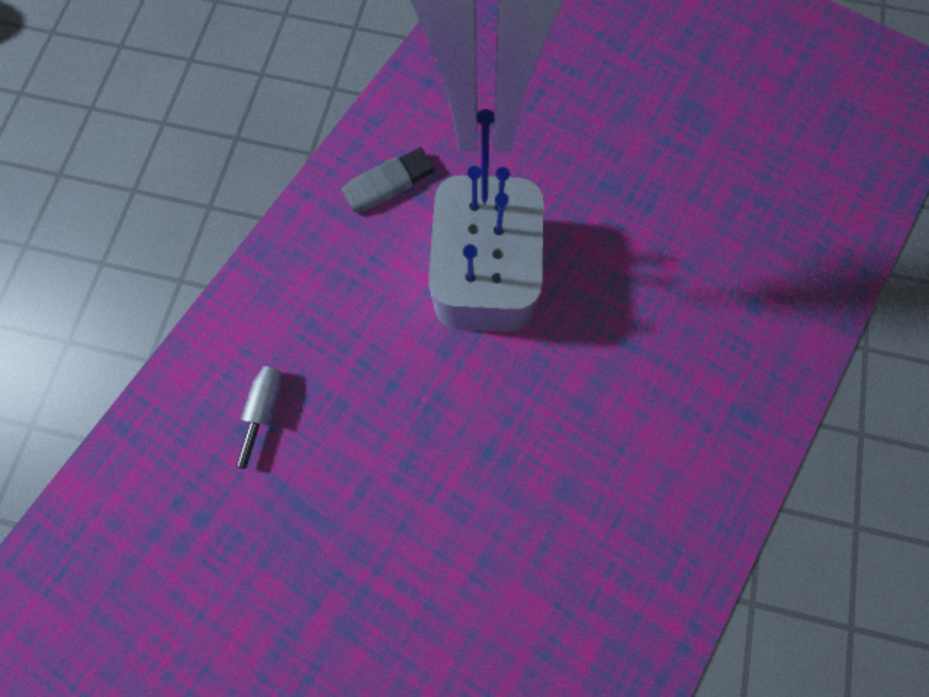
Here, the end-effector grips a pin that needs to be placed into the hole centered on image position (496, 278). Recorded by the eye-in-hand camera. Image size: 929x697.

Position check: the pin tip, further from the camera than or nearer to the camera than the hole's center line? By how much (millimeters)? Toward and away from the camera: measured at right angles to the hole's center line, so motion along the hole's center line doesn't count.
further, 13 mm
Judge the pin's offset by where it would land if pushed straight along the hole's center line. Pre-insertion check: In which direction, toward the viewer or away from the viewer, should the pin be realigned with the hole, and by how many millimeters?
Toward the viewer, 13 mm
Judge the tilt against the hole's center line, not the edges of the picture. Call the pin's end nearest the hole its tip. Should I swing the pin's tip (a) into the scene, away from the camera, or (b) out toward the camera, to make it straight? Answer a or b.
a
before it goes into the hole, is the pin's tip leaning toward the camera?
yes
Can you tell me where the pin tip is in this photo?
(484,204)
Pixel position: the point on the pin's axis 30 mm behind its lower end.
(485,129)
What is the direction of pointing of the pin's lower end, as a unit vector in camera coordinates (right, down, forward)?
[0.01, 0.42, 0.91]
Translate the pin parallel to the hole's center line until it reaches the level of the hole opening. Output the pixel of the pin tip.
(483,244)
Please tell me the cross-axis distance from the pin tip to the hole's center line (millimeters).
14 mm
